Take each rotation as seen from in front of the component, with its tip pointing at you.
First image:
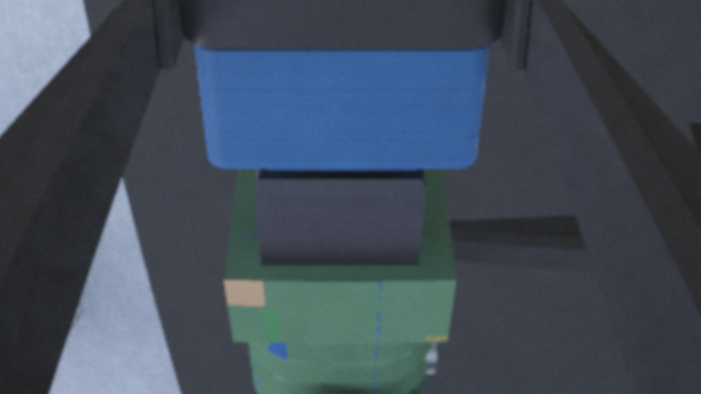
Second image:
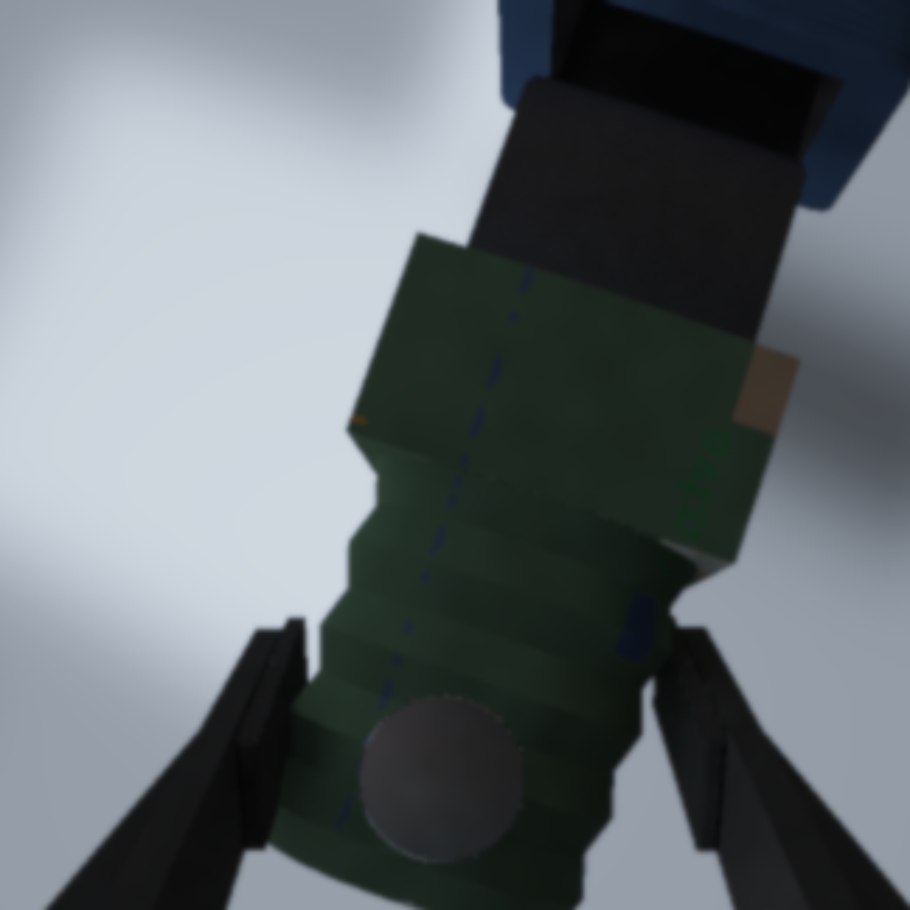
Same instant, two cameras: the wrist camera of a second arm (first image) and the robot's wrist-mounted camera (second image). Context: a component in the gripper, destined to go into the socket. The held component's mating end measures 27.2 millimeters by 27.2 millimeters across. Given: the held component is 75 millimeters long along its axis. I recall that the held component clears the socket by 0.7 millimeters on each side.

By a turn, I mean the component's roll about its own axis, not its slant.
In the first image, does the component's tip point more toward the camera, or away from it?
toward
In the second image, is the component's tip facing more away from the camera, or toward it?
away
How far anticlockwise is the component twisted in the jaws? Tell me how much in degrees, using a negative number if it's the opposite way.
-1
